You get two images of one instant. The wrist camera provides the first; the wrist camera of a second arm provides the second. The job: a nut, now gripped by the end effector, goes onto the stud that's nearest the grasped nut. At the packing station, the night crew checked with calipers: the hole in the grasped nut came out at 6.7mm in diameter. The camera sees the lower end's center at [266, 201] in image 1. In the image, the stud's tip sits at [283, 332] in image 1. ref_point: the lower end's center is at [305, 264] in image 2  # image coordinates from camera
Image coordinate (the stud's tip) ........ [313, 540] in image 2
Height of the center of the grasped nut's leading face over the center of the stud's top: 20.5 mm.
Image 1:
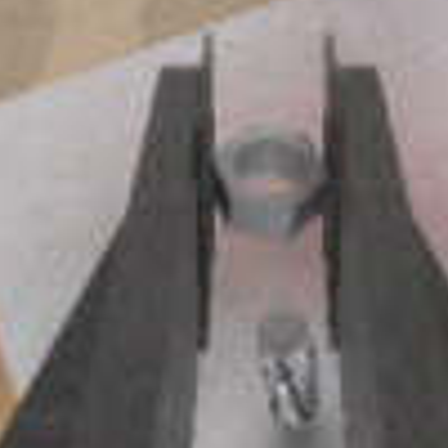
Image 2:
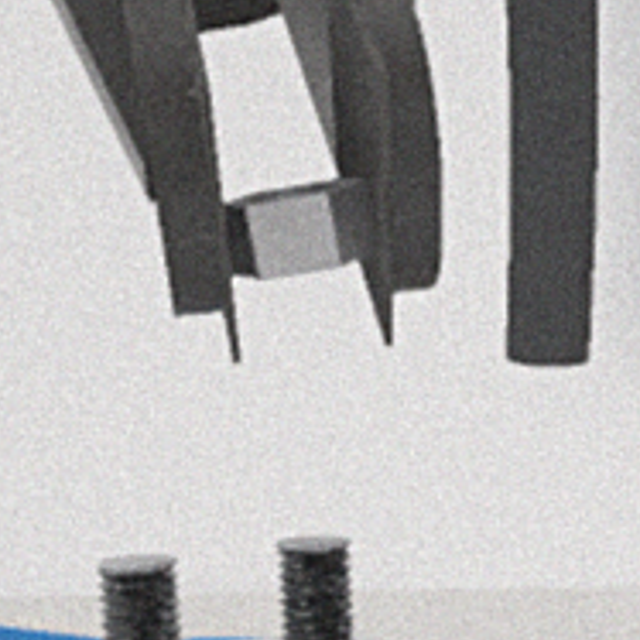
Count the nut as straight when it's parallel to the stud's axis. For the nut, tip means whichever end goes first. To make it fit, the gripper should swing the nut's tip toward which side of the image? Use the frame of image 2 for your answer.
Left
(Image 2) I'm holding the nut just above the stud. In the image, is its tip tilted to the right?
Yes
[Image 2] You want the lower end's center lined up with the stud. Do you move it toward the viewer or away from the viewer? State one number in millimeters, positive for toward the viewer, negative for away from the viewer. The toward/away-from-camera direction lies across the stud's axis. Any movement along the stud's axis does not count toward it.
-3.9
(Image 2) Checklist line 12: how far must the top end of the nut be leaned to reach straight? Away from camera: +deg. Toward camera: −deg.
10°
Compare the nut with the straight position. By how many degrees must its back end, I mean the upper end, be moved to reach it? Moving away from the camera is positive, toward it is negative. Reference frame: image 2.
+10°
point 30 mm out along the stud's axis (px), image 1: [258, 184]
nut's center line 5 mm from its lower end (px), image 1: [270, 166]
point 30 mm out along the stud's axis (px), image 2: [293, 132]
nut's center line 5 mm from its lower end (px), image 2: [291, 193]
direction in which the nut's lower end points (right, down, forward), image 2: [0.15, 0.92, 0.37]
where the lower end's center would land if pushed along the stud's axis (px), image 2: [319, 547]
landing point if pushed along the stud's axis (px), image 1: [282, 298]
